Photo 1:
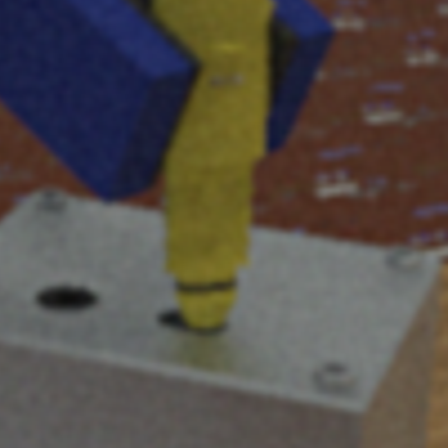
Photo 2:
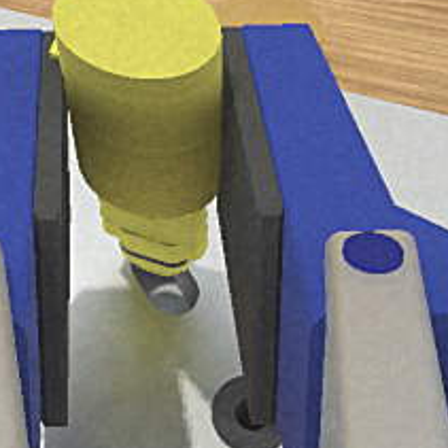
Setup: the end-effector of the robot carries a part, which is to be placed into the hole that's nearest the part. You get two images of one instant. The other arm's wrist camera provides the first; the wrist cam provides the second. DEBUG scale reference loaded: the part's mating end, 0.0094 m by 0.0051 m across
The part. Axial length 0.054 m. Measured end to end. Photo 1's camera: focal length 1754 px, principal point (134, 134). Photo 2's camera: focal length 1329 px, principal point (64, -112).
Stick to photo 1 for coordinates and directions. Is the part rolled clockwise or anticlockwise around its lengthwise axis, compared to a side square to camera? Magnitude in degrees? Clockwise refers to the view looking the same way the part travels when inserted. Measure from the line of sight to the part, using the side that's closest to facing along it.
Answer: Unclear from this view: somewhere between 9° anticlockwise and 41° anticlockwise. I'd look again from closer, or from another side.

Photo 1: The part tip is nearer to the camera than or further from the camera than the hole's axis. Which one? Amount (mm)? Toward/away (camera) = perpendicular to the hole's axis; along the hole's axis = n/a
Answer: nearer, 0.8 mm

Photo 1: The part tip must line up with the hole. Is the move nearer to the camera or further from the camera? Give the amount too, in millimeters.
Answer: further, 0.8 mm

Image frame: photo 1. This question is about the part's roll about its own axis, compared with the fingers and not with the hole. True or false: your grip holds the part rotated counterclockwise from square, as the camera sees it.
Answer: False

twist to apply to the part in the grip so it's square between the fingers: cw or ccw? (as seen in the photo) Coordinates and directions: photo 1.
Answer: ccw

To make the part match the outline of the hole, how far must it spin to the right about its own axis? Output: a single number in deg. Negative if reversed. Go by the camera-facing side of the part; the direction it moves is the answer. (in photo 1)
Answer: -41

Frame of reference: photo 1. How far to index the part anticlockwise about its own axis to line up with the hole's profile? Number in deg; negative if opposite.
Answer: -41

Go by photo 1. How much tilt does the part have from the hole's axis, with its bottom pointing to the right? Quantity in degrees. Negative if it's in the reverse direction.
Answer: 2

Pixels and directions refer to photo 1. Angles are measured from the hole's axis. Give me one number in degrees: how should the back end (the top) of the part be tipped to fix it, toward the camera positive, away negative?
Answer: +5°

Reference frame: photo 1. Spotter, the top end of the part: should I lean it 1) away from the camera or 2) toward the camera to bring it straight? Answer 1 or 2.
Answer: 2

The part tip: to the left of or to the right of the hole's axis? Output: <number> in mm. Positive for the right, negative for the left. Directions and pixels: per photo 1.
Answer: 2.0
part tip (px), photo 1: (206, 323)
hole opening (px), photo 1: (192, 321)
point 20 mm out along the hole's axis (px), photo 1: (197, 194)
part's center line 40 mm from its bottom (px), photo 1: (210, 53)
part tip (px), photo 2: (157, 261)
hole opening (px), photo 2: (164, 277)
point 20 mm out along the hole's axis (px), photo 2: (165, 192)
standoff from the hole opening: 0.3 mm
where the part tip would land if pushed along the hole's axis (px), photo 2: (157, 263)
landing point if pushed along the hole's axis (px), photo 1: (205, 324)

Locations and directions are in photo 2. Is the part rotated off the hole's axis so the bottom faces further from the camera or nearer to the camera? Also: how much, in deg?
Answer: further, 5°

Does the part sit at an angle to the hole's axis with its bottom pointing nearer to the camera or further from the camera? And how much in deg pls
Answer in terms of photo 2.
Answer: further, 5°
